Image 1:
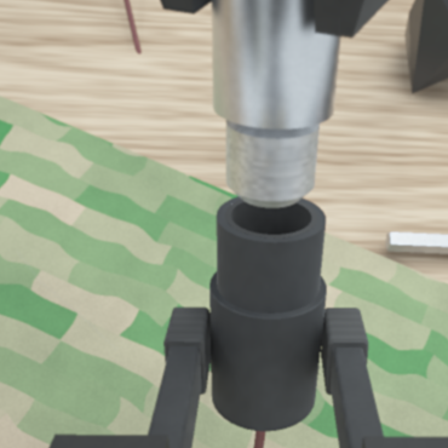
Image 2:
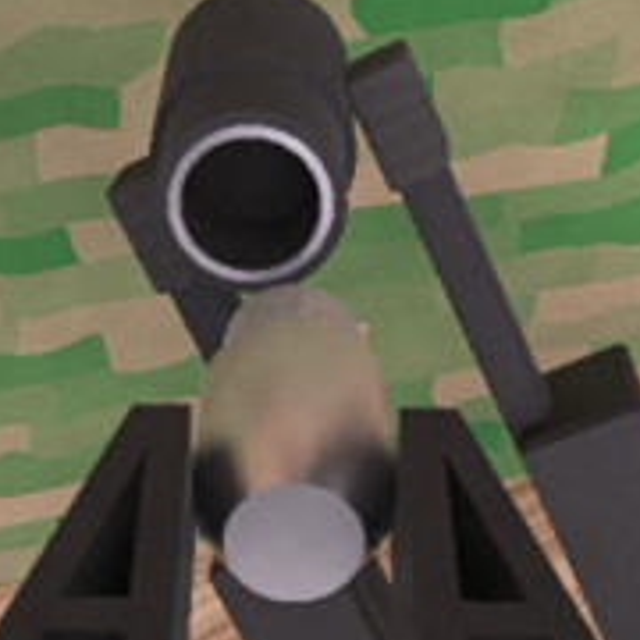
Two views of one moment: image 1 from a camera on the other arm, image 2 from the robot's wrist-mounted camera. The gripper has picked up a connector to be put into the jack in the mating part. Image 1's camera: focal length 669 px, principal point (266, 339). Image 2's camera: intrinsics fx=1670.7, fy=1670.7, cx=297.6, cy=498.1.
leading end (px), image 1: (269, 194)
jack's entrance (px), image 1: (271, 215)
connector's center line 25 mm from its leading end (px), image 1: (276, 29)
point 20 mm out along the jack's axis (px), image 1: (276, 107)
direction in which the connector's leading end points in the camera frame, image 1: [-0.04, 0.80, 0.60]
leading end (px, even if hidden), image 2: (293, 339)
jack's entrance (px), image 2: (250, 205)
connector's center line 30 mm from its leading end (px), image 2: (293, 490)
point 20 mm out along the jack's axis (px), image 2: (246, 284)
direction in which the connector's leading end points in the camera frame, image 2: [0.00, -0.53, 0.85]
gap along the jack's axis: 9.7 mm
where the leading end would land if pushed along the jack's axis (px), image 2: (293, 299)
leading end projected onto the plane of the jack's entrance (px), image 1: (267, 246)

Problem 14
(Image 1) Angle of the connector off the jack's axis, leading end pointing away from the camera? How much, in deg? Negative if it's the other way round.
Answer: 0

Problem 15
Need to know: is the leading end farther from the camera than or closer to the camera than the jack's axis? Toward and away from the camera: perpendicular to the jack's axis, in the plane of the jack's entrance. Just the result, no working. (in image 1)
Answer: closer

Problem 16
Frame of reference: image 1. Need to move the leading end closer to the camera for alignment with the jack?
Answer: no

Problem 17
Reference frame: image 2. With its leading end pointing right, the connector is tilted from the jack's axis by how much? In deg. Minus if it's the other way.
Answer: 0
